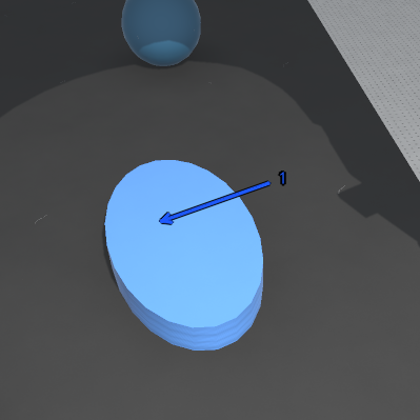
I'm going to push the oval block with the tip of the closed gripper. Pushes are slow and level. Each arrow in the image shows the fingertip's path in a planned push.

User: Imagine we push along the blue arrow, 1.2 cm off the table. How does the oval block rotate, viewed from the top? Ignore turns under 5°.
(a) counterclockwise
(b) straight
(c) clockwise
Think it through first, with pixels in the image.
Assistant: The push goes from [268, 183] to [161, 221].
In the image, it goes mostly left.
The center of mass is at [182, 242]. Projected to the push's height, it's at [181, 237].
The push's line passes above the center of mass.
Pushing left, above the center of mass, turns it counterclockwise.
Answer: a
